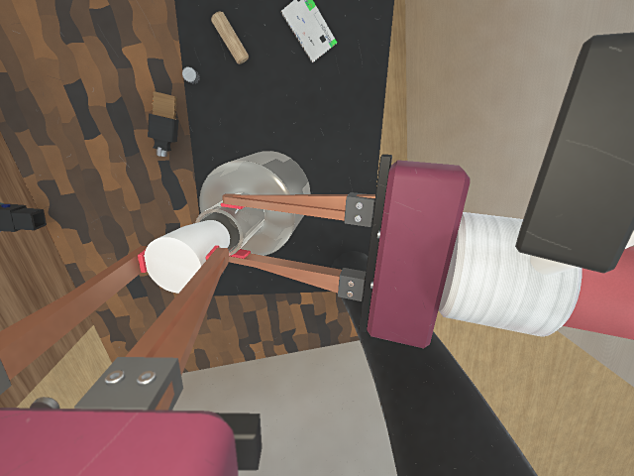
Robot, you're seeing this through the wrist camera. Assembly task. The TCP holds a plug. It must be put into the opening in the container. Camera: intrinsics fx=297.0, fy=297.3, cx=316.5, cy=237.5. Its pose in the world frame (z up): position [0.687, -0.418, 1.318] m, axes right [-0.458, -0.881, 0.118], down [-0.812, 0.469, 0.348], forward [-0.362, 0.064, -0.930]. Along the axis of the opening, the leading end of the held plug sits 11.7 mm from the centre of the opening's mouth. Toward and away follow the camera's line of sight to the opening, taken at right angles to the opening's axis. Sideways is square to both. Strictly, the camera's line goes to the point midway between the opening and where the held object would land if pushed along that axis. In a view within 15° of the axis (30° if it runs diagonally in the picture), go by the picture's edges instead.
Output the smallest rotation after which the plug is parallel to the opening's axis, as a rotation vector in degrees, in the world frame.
[-2, -1, 1]
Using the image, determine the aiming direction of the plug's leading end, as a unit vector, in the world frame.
[-0.13, -0.23, -0.97]
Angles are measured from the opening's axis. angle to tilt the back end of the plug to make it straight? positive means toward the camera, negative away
-2°
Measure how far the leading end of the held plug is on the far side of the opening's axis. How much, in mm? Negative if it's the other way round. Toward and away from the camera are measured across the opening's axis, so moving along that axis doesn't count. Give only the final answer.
-3.4
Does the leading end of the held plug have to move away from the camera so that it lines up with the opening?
yes
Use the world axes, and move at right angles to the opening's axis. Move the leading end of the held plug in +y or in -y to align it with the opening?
+y
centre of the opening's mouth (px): (218, 233)
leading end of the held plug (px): (213, 236)
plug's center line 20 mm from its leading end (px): (197, 248)
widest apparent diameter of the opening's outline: 45 px
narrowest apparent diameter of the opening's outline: 37 px
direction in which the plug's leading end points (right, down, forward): [0.15, -0.34, 0.93]
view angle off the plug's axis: 34 degrees
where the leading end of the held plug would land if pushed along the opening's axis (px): (221, 230)
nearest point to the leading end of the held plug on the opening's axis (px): (210, 240)
